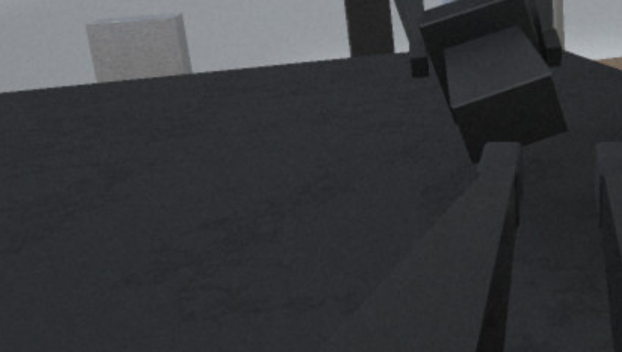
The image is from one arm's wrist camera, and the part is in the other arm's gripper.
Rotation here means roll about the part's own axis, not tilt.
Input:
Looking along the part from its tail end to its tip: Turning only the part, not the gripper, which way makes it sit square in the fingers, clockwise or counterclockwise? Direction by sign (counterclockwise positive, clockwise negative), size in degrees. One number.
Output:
15
